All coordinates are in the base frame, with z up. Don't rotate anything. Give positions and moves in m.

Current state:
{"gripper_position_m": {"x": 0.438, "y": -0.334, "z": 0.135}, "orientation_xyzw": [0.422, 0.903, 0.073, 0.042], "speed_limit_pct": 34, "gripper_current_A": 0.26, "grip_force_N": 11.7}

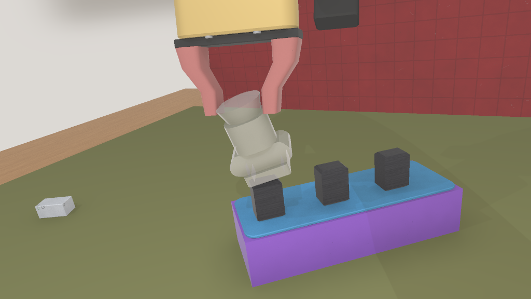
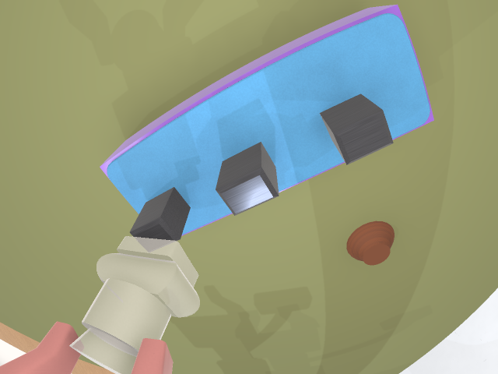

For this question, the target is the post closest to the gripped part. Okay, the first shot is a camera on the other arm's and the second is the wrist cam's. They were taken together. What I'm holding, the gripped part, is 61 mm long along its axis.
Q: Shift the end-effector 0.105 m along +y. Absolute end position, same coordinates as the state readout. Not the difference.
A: {"x": 0.438, "y": -0.229, "z": 0.135}
